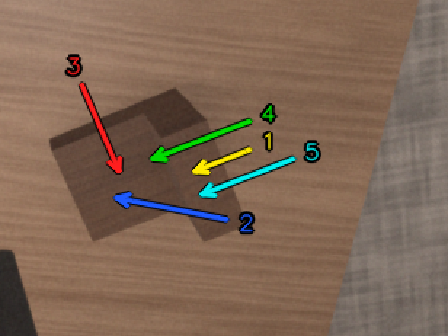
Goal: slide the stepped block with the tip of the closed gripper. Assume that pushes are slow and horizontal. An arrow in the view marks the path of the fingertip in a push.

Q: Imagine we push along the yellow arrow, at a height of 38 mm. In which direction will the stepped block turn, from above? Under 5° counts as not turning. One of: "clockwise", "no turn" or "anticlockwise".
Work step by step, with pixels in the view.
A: The push goes from (249, 149) to (195, 171).
In the view, it goes mostly left.
The center of mass is at (155, 165). Projected to the push's height, it's at (166, 183).
The push's line passes through the center of mass.
Pushing left, through the center of mass, slides it with almost no turn.
Answer: no turn
